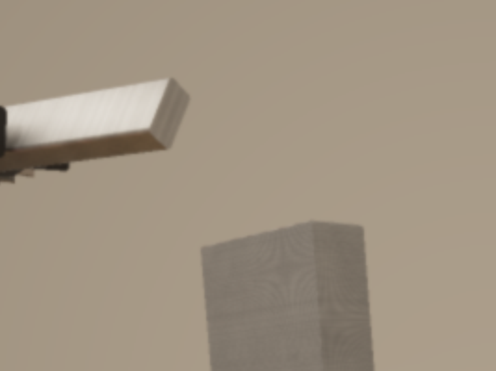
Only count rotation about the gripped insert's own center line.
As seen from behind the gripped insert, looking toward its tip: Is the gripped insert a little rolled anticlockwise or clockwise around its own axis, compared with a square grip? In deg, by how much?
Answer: Anticlockwise, 27°
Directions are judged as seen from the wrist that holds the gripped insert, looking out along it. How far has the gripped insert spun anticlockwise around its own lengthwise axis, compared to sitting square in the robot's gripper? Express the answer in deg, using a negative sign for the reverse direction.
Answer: 27
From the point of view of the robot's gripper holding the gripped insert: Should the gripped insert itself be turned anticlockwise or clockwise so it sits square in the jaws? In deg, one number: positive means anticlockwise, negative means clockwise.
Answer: -27
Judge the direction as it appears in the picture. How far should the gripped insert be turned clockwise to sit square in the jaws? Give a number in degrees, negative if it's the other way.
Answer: -27
